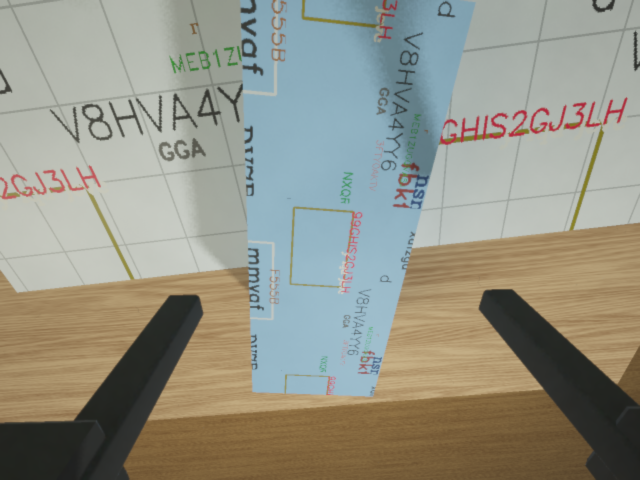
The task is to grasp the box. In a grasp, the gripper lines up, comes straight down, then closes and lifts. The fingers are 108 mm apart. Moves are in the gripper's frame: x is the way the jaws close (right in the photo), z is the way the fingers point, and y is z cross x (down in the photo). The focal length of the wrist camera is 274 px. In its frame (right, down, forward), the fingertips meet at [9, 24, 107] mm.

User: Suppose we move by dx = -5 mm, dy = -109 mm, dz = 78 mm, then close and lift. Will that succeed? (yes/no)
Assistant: no
